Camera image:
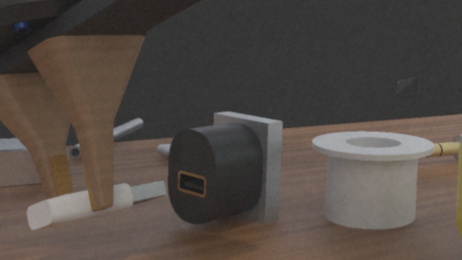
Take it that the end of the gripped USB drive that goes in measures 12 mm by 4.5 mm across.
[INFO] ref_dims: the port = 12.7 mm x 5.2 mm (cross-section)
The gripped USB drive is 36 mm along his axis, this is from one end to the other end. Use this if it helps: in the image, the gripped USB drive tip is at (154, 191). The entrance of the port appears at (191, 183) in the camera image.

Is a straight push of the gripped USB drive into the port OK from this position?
No. Turn the gripped USB drive 22.0 degrees clockwise, as seen from its tail end. Then push it straight in.
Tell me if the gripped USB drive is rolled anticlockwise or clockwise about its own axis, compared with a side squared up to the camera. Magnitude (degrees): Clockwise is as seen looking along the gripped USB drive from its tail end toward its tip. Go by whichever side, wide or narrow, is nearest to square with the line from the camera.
Anticlockwise, 4.4 degrees
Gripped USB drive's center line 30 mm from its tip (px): (61, 210)
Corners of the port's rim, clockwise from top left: (179, 172), (204, 179), (204, 195), (179, 188)
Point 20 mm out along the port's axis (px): (137, 194)
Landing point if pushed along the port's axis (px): (191, 183)
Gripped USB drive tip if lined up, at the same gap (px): (154, 191)
